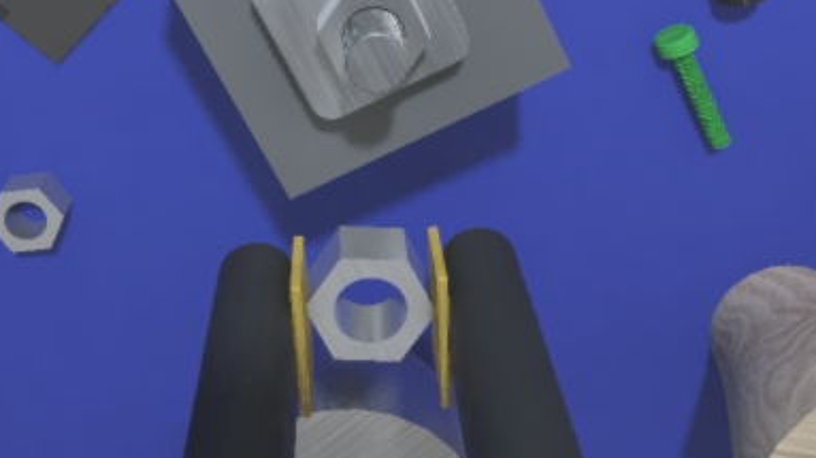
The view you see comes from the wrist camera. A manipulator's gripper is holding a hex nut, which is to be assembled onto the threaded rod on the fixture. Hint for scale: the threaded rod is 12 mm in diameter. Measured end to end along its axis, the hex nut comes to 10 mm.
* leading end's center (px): (368, 274)
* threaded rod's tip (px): (377, 64)
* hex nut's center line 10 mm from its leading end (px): (370, 309)
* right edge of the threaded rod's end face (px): (409, 61)
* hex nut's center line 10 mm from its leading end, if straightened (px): (370, 309)
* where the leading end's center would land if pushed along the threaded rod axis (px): (366, 240)
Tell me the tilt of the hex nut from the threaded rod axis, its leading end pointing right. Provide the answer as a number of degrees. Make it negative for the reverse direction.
0
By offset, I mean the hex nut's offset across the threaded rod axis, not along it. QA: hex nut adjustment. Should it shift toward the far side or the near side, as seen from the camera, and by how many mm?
Near side, 35.3 mm
